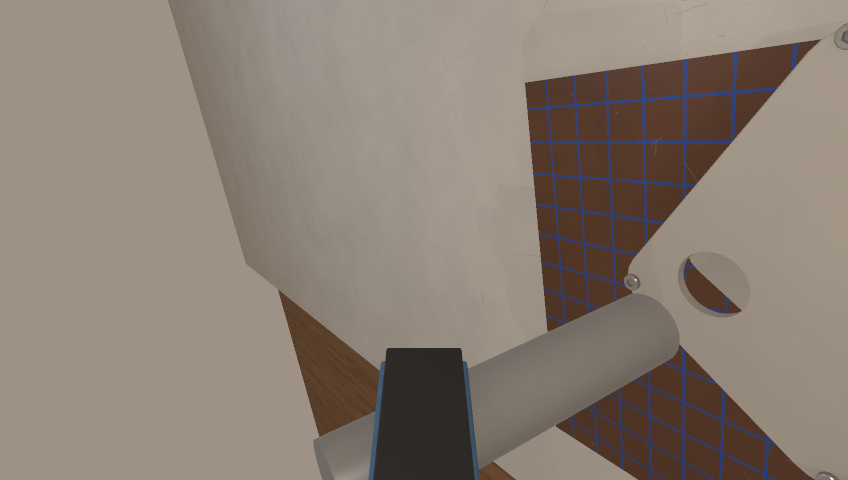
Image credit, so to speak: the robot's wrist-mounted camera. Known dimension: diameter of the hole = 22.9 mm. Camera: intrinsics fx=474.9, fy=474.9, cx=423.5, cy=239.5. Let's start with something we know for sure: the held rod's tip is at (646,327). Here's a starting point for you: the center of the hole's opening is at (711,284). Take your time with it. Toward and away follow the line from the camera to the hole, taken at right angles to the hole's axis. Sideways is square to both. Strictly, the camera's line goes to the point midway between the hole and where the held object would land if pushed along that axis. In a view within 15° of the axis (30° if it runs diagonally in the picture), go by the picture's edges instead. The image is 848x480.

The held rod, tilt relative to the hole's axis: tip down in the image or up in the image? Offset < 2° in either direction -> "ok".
down
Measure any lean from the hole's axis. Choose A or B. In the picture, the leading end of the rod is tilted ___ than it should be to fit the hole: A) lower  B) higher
A
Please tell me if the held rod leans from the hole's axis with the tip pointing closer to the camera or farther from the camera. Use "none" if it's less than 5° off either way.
none
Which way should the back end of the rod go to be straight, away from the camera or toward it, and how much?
Toward the camera, 2 degrees.
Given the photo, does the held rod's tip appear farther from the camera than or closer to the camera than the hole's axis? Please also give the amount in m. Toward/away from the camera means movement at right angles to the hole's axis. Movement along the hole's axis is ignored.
farther, 0.0095 m
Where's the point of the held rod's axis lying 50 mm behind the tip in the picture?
(524,390)
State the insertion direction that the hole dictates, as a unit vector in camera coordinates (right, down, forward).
[0.83, -0.29, 0.48]
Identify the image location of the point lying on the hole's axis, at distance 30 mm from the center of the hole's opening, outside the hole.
(657,318)
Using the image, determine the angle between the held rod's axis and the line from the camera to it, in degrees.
45°
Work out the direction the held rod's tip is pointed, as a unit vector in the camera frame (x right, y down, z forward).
[0.86, -0.26, 0.43]
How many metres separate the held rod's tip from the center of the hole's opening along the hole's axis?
0.0261 m
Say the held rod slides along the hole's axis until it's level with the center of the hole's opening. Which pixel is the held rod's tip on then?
(692,298)
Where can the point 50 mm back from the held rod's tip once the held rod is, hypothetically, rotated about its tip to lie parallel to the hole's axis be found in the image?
(532,398)
